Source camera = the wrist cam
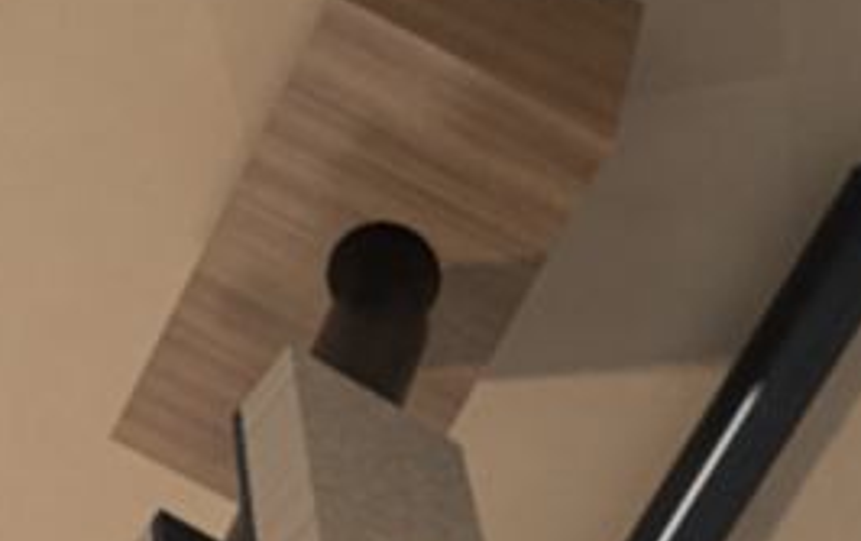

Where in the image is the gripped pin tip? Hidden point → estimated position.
x=378, y=324

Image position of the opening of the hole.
x=383, y=276

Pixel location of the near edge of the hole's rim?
x=405, y=225

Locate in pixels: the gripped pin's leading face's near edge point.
x=393, y=290

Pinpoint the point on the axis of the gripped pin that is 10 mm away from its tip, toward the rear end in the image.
x=361, y=366

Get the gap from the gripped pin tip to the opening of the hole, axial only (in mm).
0 mm

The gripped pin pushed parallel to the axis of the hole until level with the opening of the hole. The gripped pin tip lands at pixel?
x=379, y=323

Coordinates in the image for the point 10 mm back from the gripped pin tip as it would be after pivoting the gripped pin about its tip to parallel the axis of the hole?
x=361, y=366

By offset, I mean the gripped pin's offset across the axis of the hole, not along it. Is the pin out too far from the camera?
Yes
